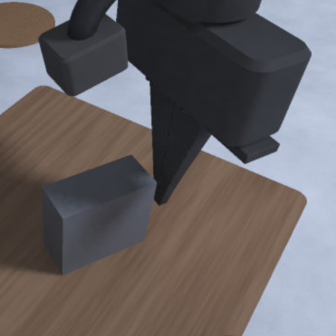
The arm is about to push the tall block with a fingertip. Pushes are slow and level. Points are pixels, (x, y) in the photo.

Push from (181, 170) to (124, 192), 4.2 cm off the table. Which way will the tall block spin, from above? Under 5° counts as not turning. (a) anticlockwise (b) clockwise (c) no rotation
c
